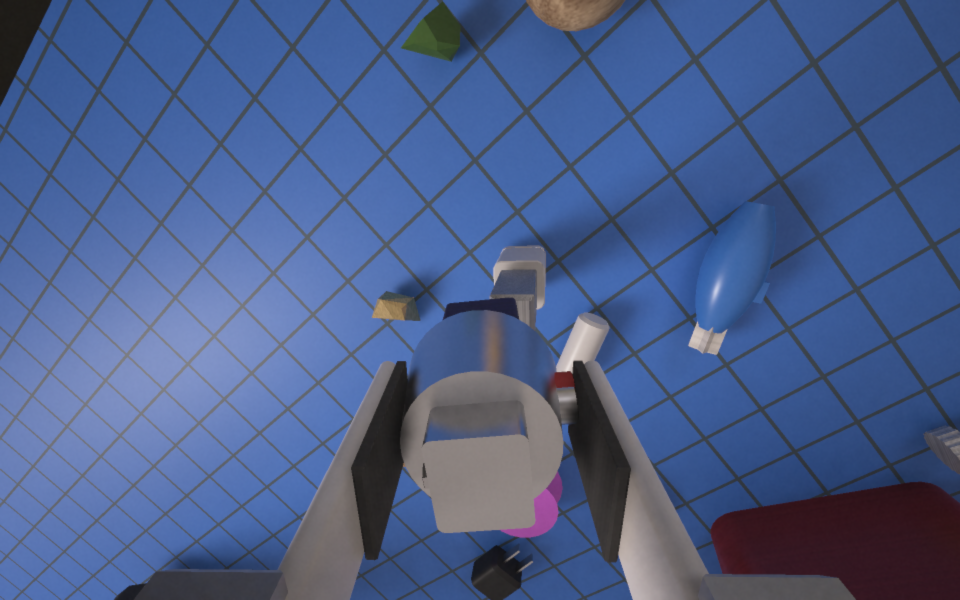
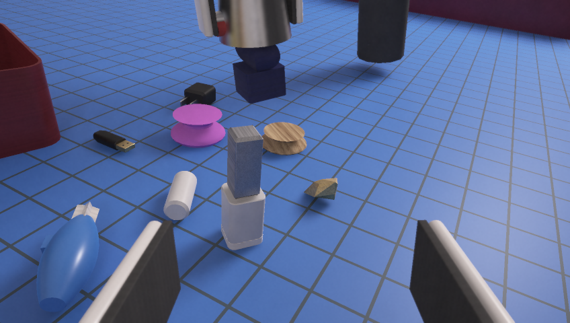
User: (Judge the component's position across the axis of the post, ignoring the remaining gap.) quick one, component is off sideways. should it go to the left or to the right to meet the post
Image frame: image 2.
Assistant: to the left
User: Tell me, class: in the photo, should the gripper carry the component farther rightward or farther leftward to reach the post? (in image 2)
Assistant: It should carry it farther leftward.
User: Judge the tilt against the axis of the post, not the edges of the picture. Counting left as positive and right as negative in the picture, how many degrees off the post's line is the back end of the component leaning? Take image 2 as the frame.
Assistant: 8°
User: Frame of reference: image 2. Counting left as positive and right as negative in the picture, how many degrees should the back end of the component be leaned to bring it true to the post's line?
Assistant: -8°
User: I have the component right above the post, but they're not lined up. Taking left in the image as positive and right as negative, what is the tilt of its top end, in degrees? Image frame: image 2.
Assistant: 8°
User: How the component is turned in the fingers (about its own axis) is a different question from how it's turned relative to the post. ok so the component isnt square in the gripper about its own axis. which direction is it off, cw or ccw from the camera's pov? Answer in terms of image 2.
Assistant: ccw
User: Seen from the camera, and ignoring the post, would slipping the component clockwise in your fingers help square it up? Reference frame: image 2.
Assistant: Yes
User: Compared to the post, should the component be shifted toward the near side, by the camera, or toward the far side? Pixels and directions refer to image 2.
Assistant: Toward the far side, 2 mm.
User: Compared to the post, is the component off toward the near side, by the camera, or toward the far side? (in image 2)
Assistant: Toward the near side, 2 mm.
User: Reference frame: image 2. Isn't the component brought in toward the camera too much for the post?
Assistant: Yes
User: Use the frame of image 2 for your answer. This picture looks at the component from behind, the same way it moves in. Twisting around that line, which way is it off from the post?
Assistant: Counterclockwise.
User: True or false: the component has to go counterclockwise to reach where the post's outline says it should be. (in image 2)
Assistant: False.
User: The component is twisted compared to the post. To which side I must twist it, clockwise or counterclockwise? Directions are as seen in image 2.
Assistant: Clockwise
